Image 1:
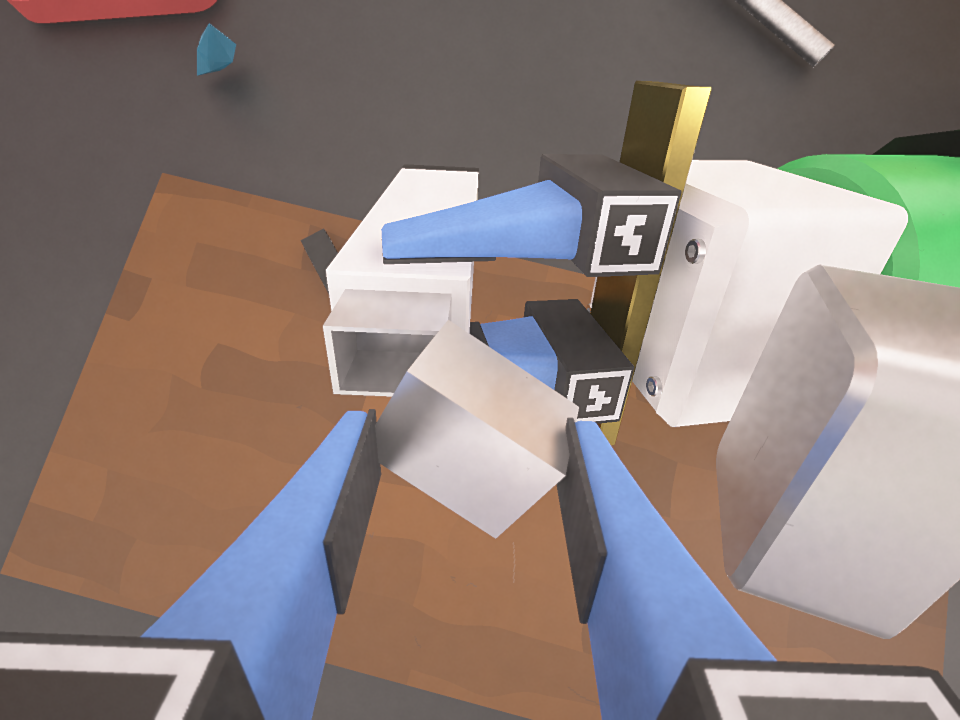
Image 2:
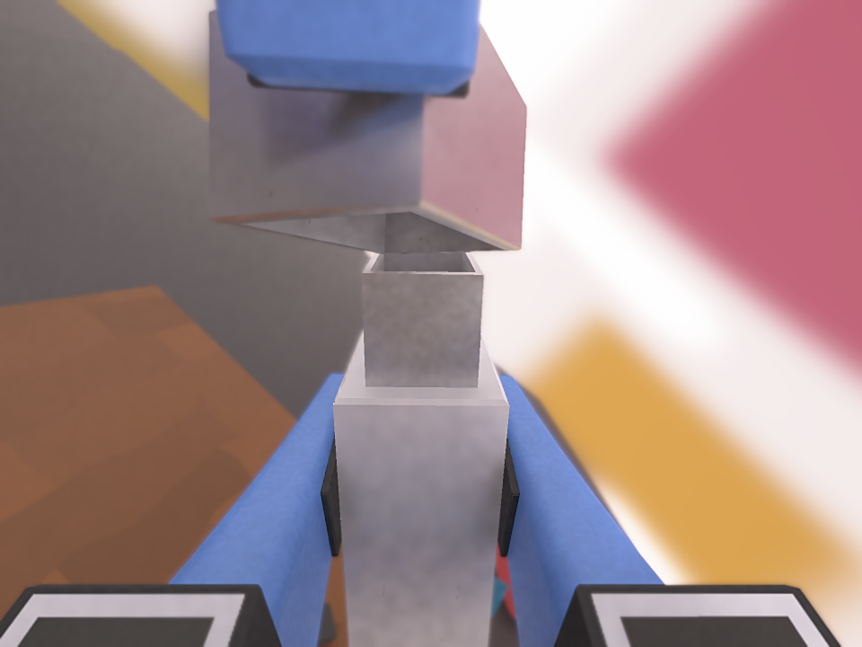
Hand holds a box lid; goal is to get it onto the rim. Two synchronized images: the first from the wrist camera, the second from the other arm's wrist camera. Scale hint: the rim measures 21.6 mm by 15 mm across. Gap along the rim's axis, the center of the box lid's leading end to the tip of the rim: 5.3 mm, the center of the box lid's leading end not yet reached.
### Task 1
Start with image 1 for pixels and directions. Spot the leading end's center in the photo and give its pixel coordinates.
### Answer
(486, 399)
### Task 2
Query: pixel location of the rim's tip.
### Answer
(387, 364)
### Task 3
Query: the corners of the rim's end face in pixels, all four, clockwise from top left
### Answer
(322, 325), (446, 331), (445, 398), (333, 393)
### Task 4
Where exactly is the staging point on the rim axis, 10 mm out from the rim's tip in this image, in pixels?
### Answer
(376, 397)
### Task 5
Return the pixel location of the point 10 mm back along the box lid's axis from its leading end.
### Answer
(468, 434)
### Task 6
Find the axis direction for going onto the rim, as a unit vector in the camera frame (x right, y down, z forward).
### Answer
[0.02, -0.54, 0.84]
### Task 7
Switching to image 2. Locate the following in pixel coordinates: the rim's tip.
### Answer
(423, 257)
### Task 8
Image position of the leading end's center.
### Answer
(393, 239)
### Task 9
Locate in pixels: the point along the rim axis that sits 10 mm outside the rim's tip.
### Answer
(424, 185)
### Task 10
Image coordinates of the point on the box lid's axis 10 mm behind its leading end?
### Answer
(395, 137)
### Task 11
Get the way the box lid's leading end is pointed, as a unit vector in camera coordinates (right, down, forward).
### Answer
[-0.03, 1.00, 0.05]
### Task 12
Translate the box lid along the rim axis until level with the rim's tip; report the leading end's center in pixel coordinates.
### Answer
(394, 290)
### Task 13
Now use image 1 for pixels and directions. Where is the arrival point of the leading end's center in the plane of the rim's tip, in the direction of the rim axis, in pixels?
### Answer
(486, 381)
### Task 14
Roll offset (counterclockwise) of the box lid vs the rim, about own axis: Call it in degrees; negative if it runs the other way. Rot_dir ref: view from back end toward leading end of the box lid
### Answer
-27
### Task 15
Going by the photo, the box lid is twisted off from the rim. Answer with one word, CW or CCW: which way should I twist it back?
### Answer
CCW
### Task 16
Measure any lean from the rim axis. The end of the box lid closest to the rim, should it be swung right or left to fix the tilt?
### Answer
It should be swung left.
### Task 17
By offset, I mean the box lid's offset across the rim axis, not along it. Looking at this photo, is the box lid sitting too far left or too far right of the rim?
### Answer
It's sitting too far right.
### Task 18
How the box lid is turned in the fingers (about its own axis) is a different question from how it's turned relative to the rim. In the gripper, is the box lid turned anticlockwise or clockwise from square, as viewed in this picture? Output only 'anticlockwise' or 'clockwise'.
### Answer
clockwise
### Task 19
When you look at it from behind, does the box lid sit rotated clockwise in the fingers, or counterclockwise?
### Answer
clockwise
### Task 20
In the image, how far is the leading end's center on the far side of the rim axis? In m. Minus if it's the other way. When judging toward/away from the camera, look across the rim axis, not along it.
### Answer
0.0005
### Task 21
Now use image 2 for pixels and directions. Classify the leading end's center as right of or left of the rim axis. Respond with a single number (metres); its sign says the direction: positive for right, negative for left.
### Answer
-0.0035
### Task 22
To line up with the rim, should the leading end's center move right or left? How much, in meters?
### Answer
0.0035 m right
